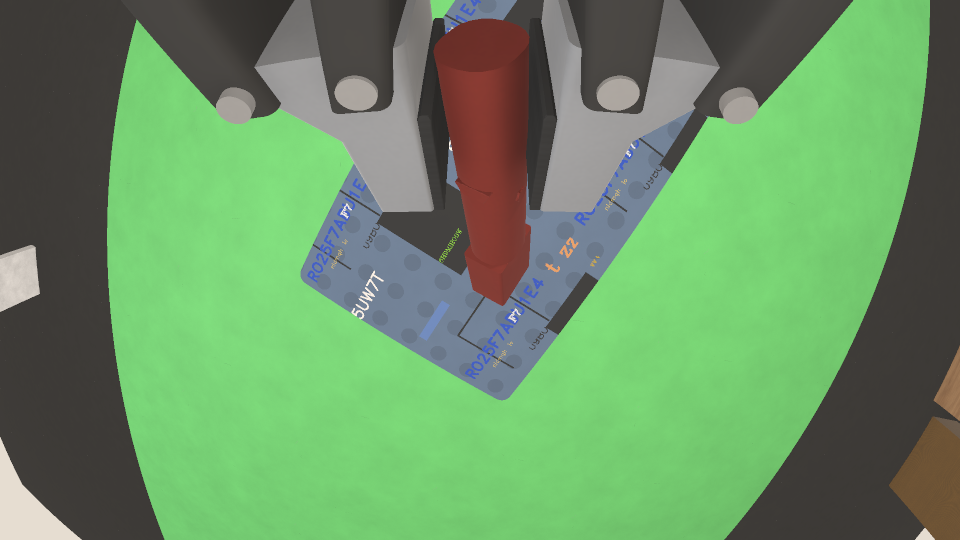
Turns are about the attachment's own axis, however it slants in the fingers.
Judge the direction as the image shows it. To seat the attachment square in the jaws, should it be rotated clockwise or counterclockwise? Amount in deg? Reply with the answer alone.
32° counterclockwise
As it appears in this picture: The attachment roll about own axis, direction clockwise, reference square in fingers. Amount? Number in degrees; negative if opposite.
32
